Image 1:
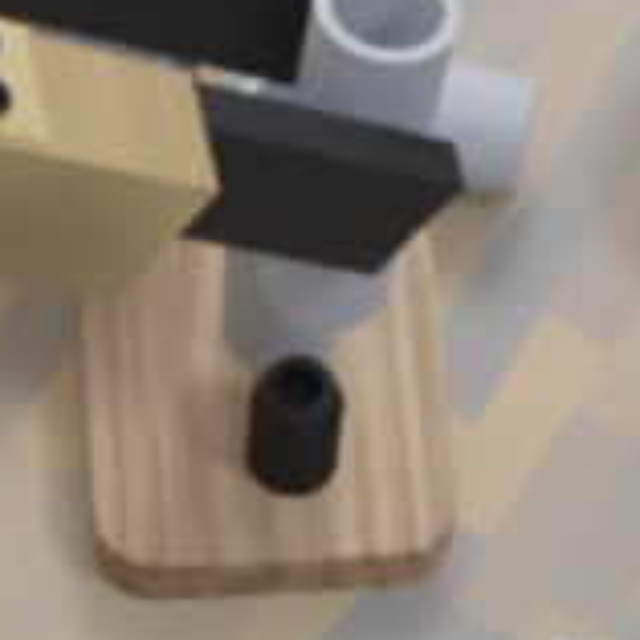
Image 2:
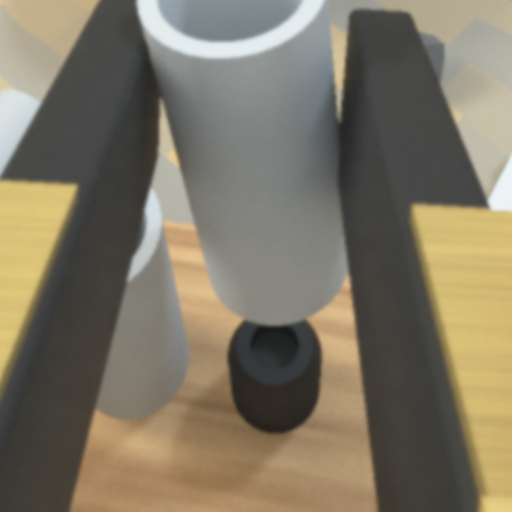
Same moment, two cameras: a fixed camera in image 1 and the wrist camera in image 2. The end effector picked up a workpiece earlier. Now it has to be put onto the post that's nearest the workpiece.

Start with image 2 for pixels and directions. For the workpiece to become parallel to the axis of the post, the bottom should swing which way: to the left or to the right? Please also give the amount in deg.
5° left
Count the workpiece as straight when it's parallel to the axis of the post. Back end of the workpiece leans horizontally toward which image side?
Left
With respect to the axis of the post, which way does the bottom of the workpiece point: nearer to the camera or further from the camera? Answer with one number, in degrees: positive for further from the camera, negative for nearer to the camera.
-7
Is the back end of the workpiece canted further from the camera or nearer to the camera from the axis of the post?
further
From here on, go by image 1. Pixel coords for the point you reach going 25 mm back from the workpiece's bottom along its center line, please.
[352, 158]
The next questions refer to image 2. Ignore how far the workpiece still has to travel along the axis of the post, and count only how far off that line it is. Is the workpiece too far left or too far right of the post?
right
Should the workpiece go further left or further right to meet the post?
left
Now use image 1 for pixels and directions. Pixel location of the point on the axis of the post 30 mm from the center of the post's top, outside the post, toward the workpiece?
[311, 271]
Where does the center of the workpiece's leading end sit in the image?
[323, 280]
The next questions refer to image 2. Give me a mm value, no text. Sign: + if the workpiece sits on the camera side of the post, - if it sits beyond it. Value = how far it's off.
-1.9
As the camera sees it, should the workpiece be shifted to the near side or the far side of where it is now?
the near side
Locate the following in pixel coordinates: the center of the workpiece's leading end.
[278, 257]
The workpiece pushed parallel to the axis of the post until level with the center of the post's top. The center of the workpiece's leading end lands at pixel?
[279, 333]
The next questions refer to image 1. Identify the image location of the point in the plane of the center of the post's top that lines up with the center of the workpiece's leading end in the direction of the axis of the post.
[311, 389]
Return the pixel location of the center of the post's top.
[299, 387]
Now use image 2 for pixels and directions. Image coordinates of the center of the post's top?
[274, 344]
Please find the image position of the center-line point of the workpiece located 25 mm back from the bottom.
[259, 148]
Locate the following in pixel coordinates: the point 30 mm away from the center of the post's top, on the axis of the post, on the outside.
[272, 265]
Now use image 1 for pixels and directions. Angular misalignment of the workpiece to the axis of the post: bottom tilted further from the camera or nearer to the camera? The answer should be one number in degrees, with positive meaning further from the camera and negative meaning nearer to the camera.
-7
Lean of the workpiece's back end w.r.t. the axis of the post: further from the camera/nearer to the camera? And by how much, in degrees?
7° further
